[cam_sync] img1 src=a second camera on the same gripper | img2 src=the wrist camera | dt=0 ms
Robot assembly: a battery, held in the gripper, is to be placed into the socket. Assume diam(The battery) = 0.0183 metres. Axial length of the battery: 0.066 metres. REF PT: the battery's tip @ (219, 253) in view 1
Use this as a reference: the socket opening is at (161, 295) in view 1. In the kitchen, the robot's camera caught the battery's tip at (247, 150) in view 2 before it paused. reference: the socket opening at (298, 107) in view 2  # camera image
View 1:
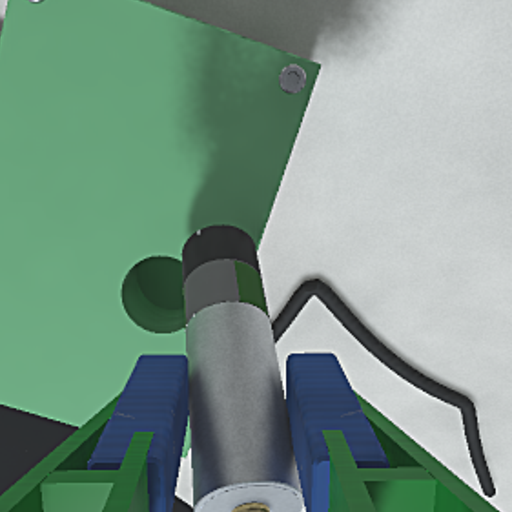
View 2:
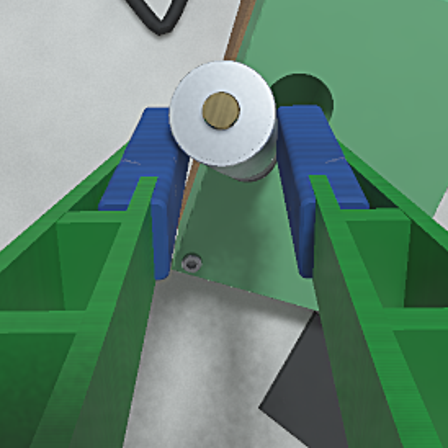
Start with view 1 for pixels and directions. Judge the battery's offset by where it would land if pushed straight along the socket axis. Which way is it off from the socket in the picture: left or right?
Right

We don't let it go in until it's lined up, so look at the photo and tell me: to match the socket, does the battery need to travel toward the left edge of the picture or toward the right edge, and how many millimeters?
Toward the left edge, 15.0 mm

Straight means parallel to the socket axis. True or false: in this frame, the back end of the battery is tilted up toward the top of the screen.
False

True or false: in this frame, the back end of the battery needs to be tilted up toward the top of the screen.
True

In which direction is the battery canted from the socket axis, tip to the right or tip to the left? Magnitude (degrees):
6° left

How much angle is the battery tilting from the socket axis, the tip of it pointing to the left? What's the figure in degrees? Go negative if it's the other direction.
+6

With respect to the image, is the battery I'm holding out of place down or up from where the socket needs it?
up

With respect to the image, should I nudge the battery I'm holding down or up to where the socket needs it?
down
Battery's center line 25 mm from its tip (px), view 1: (228, 328)
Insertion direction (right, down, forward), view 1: [0.00, -0.24, 0.97]
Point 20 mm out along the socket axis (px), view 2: (308, 133)
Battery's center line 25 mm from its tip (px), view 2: (240, 139)
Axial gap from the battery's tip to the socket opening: 4.6 mm
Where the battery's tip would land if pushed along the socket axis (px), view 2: (247, 143)
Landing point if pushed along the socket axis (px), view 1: (219, 250)
